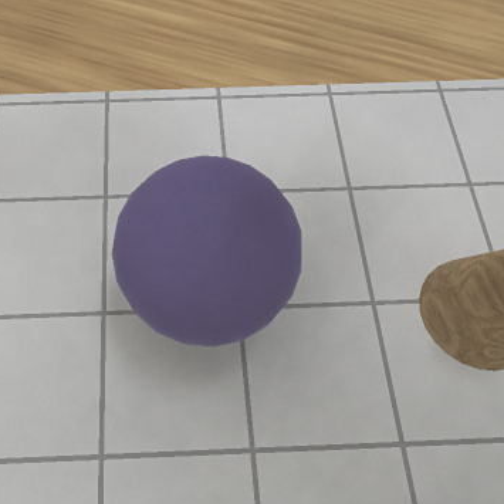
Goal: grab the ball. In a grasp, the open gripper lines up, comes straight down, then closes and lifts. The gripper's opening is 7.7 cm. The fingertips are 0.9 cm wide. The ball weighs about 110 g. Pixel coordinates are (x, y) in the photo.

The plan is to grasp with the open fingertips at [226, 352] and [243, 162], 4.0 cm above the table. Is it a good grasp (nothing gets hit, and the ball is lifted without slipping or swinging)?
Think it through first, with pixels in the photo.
Way in: clear.
The fingers overlap it by 3.0 cm from their tips.
Width at the pads: 6.7 cm
Once gripped, the pads press on it about 20° from head-on.
Weight: about 110 g
Center of mass: [206, 251], 1.1 cm horizontally from the middle of where it's gripped
The pads can hold that.
Answer: Yes
